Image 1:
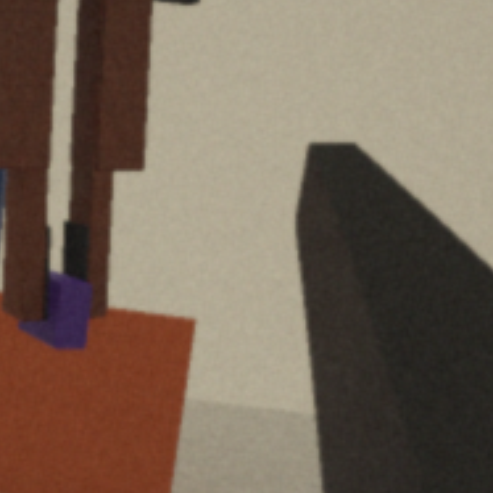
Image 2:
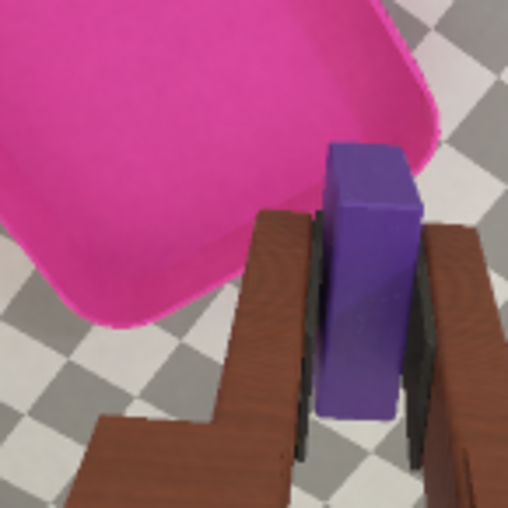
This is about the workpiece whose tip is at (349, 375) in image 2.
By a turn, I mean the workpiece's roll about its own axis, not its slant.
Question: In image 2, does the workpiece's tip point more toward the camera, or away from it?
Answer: away
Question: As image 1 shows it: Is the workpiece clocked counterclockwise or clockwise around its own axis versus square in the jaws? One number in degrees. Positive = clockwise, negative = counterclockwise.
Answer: 5
